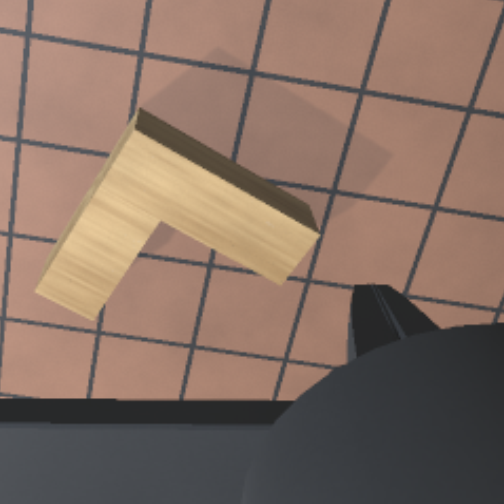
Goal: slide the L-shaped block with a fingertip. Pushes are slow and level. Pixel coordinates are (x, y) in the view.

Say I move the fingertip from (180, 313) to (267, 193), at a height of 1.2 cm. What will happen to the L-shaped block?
It slides, and turns counterclockwise by about 30° (seen from above).

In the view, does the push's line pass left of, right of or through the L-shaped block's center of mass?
Right of it

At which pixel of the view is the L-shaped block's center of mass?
(165, 214)

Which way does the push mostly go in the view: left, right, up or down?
up
